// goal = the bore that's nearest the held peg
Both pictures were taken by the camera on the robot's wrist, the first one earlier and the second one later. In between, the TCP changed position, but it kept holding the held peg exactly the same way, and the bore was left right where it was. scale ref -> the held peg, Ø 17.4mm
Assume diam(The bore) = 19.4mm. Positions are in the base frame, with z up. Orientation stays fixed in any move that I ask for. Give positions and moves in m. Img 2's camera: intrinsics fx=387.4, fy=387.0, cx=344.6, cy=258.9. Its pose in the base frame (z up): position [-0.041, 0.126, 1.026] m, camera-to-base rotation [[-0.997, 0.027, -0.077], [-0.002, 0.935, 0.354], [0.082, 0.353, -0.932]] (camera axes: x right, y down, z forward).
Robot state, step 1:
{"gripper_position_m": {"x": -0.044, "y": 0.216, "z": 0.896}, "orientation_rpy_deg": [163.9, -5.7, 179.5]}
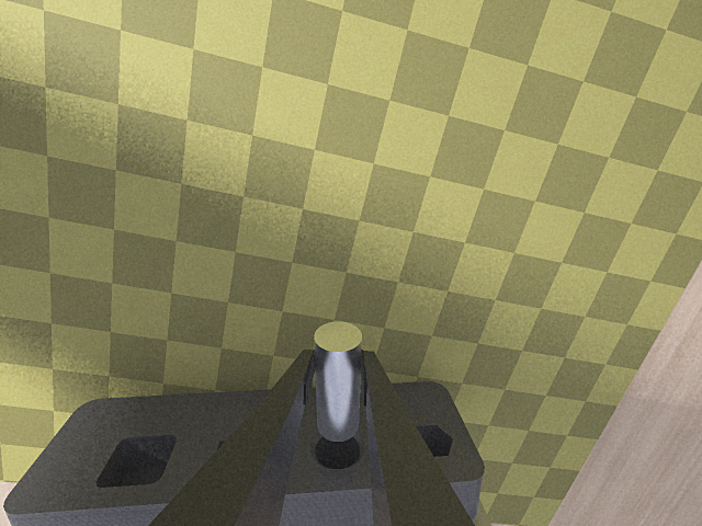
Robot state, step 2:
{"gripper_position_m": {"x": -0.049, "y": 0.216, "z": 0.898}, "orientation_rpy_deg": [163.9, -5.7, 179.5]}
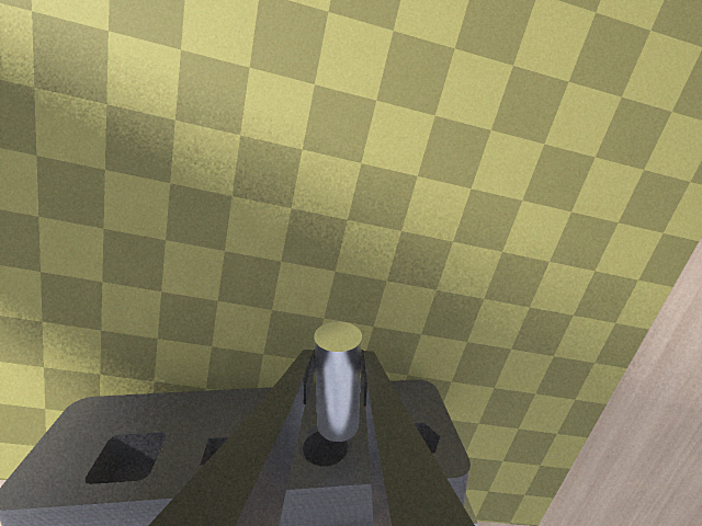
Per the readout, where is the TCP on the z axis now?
0.898
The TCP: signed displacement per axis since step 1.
{"x": -0.005, "y": 0.000, "z": 0.002}
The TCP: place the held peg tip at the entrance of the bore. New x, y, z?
{"x": -0.044, "y": 0.228, "z": 0.897}
